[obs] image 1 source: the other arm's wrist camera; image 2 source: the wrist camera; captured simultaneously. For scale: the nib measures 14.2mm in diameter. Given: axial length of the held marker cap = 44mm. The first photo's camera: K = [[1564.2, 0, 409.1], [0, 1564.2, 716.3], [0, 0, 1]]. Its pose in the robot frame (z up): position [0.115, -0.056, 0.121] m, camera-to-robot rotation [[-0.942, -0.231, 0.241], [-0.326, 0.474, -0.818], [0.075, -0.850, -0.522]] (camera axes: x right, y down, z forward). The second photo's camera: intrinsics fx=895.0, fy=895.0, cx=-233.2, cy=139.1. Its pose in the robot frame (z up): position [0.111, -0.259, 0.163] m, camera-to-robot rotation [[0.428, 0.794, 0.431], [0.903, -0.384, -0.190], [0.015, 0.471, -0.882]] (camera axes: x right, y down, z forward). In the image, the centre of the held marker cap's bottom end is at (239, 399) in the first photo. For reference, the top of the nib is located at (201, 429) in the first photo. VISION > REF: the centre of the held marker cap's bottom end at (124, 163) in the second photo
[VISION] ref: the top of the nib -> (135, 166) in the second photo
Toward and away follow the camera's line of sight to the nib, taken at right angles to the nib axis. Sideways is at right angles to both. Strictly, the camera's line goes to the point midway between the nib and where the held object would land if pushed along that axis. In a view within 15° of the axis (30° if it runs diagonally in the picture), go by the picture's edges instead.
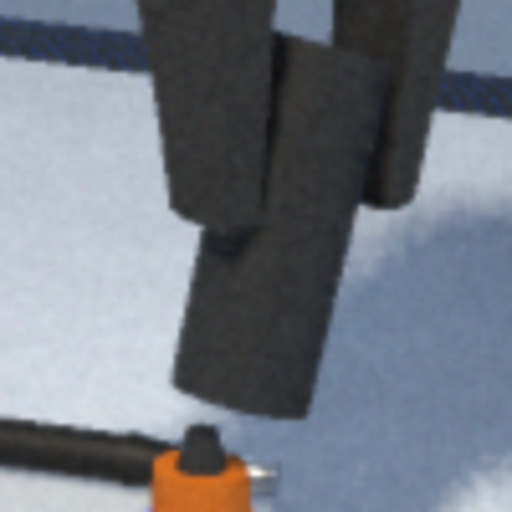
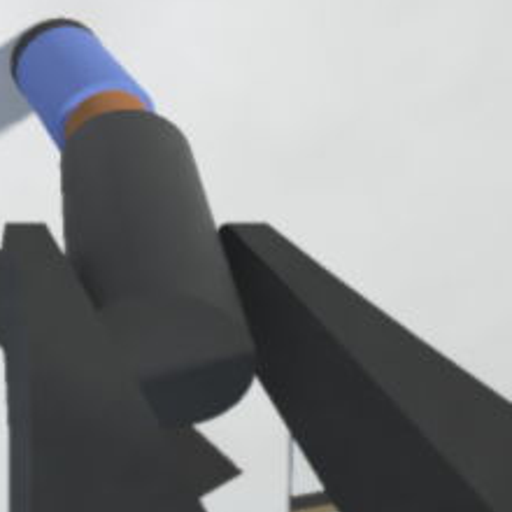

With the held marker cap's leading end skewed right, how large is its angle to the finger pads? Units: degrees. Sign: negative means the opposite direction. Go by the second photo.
15
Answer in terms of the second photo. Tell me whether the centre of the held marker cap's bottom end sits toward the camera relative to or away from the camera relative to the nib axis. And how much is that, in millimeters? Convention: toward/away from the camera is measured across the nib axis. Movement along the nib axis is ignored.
toward, 5 mm
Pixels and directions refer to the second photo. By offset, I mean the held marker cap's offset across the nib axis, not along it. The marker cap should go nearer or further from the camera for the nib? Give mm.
Further, 5 mm.
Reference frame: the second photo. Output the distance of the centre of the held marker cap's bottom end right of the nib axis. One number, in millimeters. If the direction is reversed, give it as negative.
-1
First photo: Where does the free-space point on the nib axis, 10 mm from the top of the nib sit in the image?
(202, 356)
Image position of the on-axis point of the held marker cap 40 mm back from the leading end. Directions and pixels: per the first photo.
(310, 82)
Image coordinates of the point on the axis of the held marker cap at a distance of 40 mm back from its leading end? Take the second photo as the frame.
(155, 337)
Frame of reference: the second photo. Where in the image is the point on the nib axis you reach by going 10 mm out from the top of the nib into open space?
(161, 200)
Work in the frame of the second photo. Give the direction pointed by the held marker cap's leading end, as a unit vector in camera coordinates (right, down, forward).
[0.25, -0.46, 0.85]
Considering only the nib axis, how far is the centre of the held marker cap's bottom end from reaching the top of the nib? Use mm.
4 mm
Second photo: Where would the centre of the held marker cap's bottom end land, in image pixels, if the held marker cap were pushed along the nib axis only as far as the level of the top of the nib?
(114, 150)
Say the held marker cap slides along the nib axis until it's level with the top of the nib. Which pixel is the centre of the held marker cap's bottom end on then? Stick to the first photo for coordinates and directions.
(238, 430)
